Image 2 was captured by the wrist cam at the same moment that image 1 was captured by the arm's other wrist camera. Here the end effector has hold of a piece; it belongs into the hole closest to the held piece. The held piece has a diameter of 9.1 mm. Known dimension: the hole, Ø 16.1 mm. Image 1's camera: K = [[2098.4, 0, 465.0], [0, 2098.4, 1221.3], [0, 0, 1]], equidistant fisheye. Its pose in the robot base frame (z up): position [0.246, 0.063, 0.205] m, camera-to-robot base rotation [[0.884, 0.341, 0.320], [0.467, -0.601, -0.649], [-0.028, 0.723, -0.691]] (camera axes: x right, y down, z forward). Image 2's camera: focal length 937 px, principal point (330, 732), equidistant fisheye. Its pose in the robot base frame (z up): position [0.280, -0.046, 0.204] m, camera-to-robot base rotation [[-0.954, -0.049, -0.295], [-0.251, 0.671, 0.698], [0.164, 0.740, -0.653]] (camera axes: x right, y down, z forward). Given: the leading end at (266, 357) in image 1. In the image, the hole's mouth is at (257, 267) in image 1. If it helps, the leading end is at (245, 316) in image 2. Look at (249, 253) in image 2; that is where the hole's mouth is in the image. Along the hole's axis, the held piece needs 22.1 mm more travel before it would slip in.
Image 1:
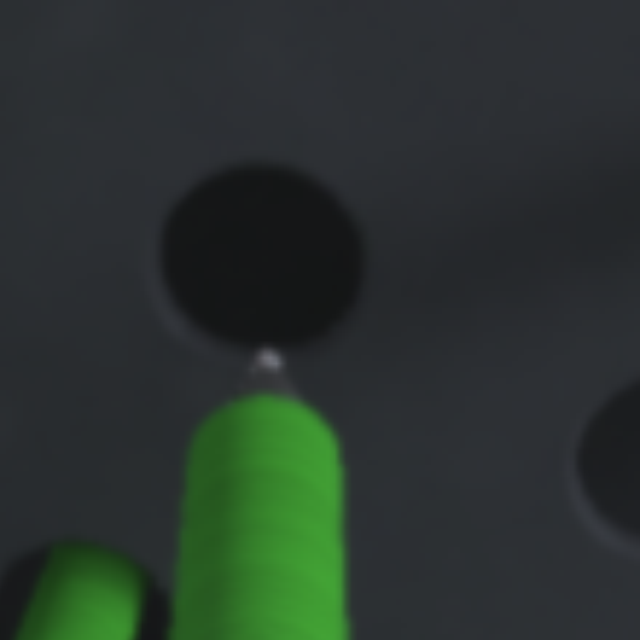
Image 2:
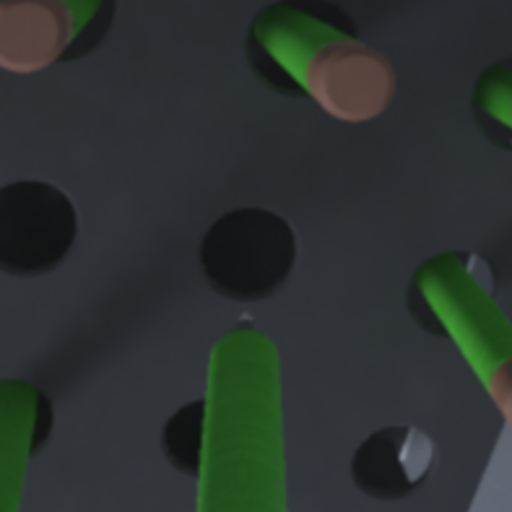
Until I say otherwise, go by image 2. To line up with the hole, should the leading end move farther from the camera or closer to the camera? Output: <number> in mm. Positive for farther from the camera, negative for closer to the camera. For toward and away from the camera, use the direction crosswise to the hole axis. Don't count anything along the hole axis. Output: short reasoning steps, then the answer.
Image 2: leading end at (245, 316), hole at (249, 253)
Image 1: leading end at (266, 357), hole at (257, 267)
Let g be the gap along the axis, d the offset away from image 2's camera, and s the offset to the right in image 2
s ≈ -3.1 mm
In image 2 it looks 8.9 mm out along the axis: 0.34 g + 0.94 d + 0.03 s = 8.9
In image 1 it looks 5.7 mm out along the axis: 0.36 g - 0.89 d + 0.28 s = 5.7
Solving: g = 22.1 mm, d = 1.6 mm
=> -1.6
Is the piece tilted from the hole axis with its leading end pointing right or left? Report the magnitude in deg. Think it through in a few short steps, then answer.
Leading end at (245, 316)
50 mm back along its center line: (241, 501)
If it were straight, that would be at (289, 501)
The difference has a component of 46.0 px left
At about 9.67 px/mm, that's 46.0 / 9.67 = 4.8 mm
Its rear end leans asin(4.8 / 50) = 6° that way, so its leading end points right
=> Right, 6°
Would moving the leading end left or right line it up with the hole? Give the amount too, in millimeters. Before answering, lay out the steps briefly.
Leading end at (245, 316), hole at (249, 253)
Gap along the axis ≈ 22.1 mm
Pushed straight in, it lands at (233, 267)
Its miss has a component of 18.7 px left
Scale that way ≈ 6.03 px/mm
Offset = 18.7 / 6.03 = 3.1 mm
=> Right, 3.1 mm
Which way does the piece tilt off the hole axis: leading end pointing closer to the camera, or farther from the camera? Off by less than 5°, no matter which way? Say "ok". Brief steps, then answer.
Leading end at (245, 316)
50 mm back along its center line: (241, 501)
If it were straight, that would be at (289, 501)
The difference has a component of 10.8 px closer to the camera
At about 7.89 px/mm, that's 10.8 / 7.89 = 1.4 mm
Its rear end leans asin(1.4 / 50) = 2° that way, so its leading end points farther from the camera
=> ok
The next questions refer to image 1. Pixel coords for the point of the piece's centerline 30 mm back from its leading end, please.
(260, 579)
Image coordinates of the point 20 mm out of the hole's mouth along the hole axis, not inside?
(225, 367)
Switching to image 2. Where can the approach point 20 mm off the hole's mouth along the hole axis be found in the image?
(262, 296)
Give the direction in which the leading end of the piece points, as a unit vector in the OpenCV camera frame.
[-0.07, -0.74, 0.67]
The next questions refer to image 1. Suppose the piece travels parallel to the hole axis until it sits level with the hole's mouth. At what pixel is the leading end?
(298, 248)
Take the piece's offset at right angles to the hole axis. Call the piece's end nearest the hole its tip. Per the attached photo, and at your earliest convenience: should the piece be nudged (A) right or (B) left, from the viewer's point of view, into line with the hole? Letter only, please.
B
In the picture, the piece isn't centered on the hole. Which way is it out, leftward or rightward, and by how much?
Rightward, 2.5 mm
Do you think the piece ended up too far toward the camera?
Yes
